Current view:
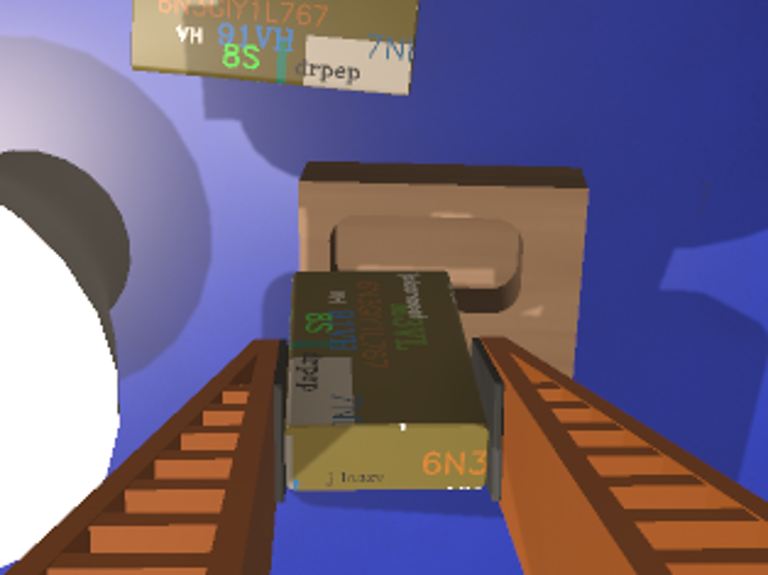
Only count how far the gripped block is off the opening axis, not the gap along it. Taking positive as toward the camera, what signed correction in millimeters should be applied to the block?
+2.3 mm
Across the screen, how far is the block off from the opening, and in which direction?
8.1 mm to the left
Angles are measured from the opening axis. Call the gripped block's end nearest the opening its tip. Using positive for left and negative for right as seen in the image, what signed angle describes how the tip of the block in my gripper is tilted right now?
7°
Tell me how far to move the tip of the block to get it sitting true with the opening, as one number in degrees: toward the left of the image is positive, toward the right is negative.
-7°
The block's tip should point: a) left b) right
b
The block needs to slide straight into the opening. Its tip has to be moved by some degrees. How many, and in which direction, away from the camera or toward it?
3 degrees, away from the camera.
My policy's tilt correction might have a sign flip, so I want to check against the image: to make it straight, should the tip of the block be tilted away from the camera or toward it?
The tip should be tilted away from the camera.
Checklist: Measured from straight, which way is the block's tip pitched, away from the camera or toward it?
The tip is pitched 3° toward the camera.
